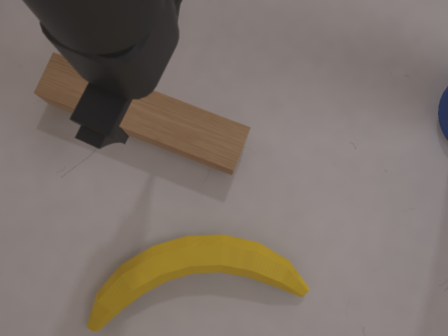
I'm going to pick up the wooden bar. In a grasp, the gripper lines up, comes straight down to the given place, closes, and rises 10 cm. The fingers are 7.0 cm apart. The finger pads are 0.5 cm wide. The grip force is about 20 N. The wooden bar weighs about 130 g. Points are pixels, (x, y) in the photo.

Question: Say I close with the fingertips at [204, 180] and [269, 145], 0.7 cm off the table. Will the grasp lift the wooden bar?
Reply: No.
